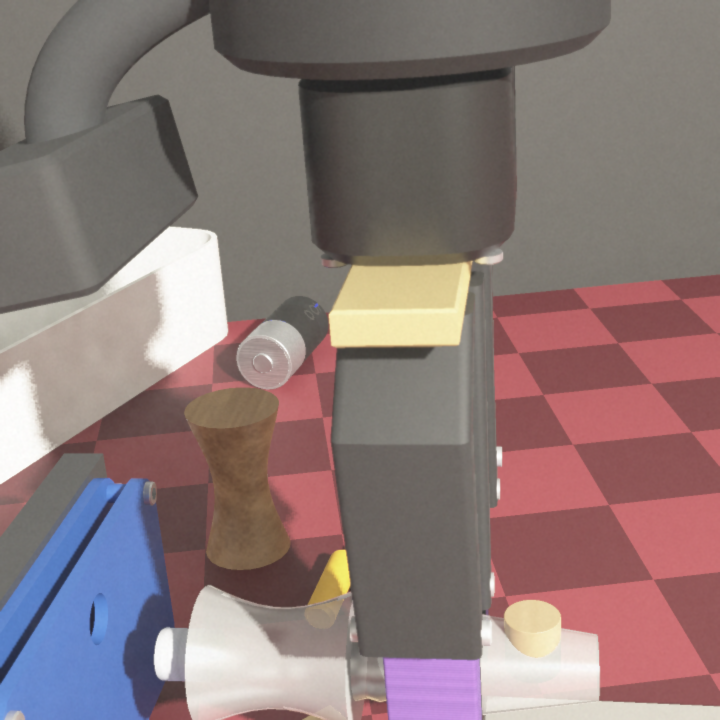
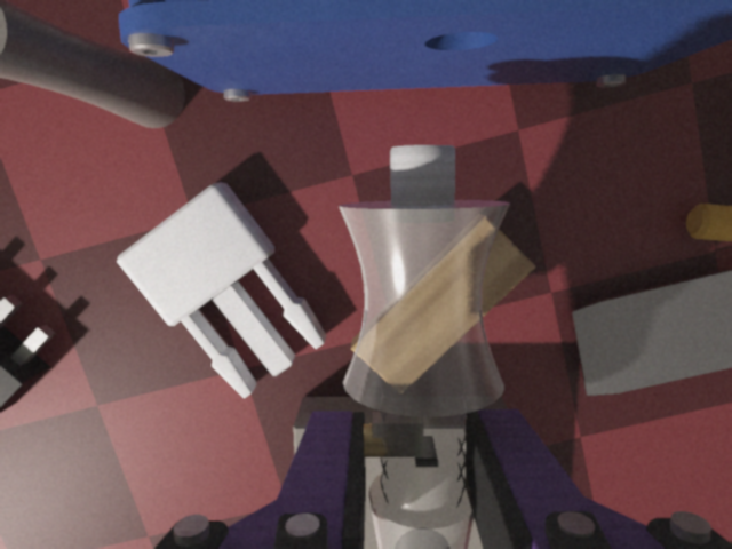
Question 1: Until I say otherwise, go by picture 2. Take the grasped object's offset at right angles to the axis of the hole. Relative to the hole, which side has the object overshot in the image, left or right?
Left
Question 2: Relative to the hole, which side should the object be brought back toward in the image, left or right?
Right
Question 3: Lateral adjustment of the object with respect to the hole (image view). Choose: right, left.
Right
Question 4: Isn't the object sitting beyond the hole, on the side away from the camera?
Yes
